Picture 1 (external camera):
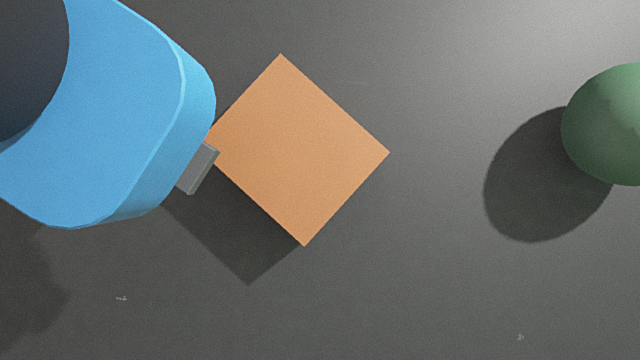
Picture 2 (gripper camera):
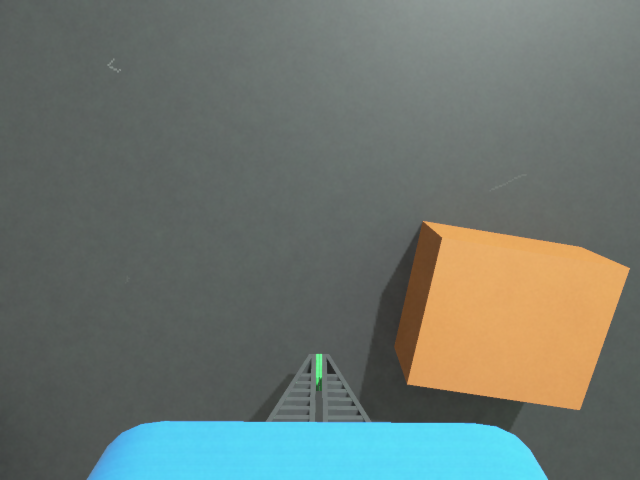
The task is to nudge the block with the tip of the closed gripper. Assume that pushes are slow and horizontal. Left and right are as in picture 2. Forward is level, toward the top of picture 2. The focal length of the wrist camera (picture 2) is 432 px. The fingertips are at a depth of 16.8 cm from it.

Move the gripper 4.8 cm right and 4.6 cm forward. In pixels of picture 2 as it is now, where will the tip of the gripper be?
(450, 246)

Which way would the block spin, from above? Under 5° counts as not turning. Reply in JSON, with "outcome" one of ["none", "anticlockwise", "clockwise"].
{"outcome": "clockwise"}

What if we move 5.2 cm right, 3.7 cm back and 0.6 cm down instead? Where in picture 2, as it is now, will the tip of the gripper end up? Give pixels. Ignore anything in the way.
(442, 432)

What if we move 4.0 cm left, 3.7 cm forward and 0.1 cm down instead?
(212, 268)

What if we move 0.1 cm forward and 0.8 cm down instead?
(319, 348)

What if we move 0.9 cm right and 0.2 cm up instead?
(341, 363)
